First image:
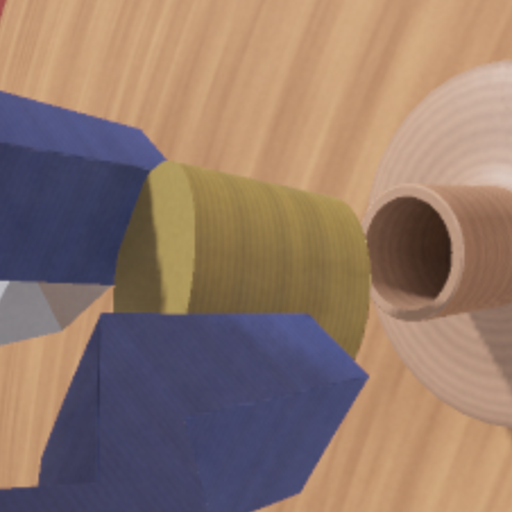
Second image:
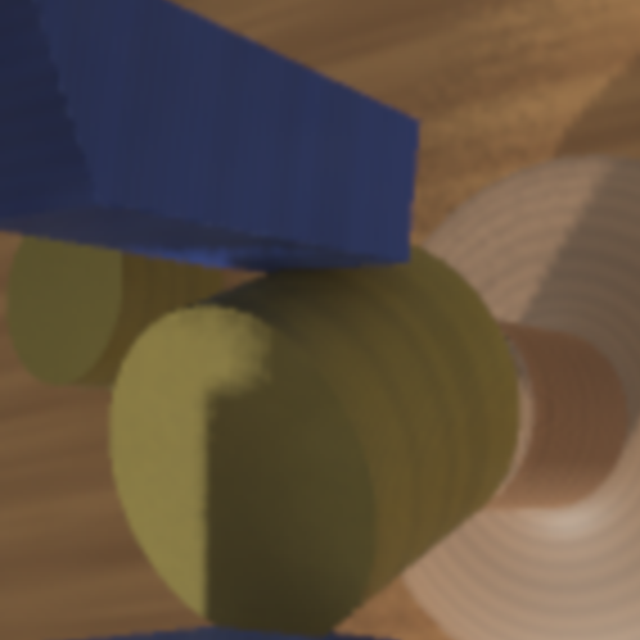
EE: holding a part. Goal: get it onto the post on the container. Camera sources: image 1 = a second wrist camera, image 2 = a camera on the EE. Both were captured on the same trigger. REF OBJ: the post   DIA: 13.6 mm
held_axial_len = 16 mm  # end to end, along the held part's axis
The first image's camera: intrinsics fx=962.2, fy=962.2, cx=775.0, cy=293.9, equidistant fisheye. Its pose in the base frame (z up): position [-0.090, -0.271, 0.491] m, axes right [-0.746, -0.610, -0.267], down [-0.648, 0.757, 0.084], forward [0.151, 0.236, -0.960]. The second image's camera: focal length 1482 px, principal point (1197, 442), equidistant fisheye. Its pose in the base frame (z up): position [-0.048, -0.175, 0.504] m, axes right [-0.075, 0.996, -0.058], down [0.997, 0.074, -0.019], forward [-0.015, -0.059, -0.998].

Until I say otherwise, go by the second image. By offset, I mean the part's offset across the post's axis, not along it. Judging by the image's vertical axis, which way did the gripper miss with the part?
Up
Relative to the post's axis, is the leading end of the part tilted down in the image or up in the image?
up
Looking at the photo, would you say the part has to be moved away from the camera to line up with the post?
Yes
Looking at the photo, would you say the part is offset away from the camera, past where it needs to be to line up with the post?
No
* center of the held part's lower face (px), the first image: (316, 299)
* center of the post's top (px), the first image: (406, 253)
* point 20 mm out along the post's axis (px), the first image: (262, 265)
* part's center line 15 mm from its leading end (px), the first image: (164, 277)
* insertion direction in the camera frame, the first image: [0.27, -0.08, 0.96]
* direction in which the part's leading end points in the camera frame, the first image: [0.53, 0.12, 0.84]
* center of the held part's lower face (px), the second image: (393, 387)
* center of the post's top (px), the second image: (448, 412)
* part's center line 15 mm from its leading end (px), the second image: (249, 473)
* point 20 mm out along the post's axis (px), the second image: (270, 399)
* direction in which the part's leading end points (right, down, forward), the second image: [0.05, -0.32, 0.94]
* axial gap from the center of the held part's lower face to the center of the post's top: 12 mm
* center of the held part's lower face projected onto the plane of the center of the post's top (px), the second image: (492, 396)
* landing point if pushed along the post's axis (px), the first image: (398, 288)
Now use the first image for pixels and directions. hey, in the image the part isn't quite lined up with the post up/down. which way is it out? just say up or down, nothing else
down
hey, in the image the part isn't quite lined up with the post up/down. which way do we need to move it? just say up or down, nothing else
up
